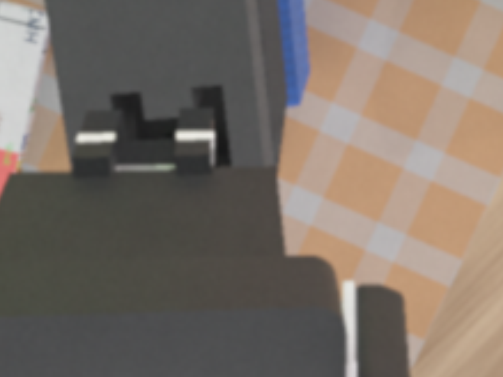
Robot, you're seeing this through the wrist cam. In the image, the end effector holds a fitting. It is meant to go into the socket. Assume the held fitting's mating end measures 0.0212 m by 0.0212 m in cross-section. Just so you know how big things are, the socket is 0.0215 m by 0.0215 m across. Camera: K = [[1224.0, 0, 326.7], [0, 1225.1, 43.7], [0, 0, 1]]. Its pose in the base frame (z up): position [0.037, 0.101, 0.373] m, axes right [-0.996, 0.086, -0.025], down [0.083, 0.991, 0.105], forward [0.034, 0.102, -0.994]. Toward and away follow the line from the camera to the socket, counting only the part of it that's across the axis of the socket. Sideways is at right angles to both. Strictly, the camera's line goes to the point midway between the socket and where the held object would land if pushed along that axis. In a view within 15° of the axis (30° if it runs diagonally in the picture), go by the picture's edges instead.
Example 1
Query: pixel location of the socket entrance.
[173, 142]
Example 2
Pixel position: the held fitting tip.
[152, 165]
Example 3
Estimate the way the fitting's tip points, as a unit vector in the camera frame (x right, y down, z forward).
[-0.08, -0.27, 0.96]
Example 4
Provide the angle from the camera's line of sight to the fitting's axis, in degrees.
22°
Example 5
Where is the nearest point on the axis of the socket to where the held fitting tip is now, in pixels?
[156, 188]
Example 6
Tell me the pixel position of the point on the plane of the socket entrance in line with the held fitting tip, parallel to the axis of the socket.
[170, 121]
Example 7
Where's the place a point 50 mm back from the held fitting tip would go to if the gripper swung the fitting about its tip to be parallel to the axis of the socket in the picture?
[97, 304]
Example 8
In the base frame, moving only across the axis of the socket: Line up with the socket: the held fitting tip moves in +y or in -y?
+y
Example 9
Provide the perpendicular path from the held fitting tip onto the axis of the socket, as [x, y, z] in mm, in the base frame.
[0.0, 4.3, -0.7]
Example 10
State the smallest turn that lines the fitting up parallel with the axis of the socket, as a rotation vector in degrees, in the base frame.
[0, 5, -1]
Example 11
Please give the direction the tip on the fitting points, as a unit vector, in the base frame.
[0.09, -0.18, -0.98]
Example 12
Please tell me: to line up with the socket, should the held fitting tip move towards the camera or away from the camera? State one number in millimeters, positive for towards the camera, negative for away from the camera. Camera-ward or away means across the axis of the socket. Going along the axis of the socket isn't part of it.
-4
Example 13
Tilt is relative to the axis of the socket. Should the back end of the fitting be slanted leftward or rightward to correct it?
It should be slanted leftward.
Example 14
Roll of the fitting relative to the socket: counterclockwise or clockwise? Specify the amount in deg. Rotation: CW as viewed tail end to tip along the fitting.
Clockwise, 6°
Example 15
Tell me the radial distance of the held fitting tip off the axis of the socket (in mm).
4 mm
